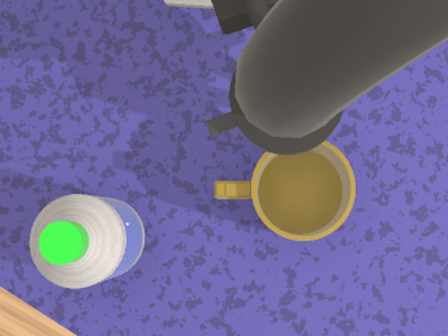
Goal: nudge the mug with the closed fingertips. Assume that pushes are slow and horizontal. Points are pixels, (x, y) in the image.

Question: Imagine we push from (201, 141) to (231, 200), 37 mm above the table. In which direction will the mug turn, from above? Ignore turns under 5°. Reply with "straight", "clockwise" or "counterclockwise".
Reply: counterclockwise
